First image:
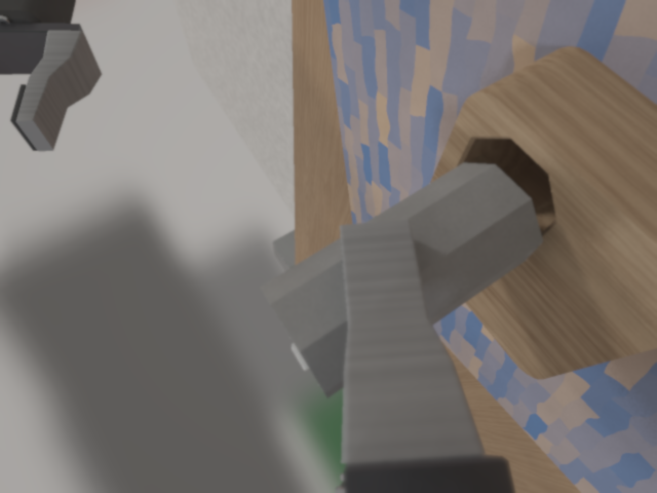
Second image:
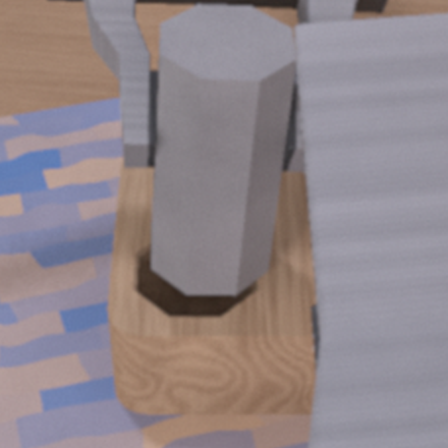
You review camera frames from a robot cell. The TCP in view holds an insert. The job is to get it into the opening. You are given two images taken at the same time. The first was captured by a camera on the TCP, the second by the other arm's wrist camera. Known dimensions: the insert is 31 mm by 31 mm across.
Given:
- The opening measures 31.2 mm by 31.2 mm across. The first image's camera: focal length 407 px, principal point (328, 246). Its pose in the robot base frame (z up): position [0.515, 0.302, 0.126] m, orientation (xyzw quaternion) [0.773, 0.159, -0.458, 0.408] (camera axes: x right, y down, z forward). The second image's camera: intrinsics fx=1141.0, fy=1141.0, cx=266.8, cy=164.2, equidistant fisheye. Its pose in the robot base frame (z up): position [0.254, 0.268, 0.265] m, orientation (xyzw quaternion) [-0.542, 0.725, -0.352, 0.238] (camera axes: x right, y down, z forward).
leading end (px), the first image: (494, 212)
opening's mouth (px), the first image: (501, 191)
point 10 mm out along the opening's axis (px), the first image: (475, 207)
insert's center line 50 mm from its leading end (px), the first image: (351, 305)
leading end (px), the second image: (209, 253)
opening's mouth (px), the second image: (195, 271)
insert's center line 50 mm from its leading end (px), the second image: (222, 103)
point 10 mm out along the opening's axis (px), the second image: (195, 244)
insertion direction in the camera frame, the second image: [-0.04, 0.77, 0.64]
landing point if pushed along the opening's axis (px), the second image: (209, 263)
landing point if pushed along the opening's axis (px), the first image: (504, 205)
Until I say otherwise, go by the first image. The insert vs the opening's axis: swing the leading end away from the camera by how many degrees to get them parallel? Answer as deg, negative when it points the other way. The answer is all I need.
3
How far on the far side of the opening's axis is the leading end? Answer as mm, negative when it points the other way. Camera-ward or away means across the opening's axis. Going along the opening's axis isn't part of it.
2.8
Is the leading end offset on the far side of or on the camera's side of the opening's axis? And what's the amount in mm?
far side, 2.8 mm
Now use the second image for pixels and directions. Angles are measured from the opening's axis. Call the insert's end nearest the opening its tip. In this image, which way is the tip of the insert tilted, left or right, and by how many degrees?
Left, 3 degrees
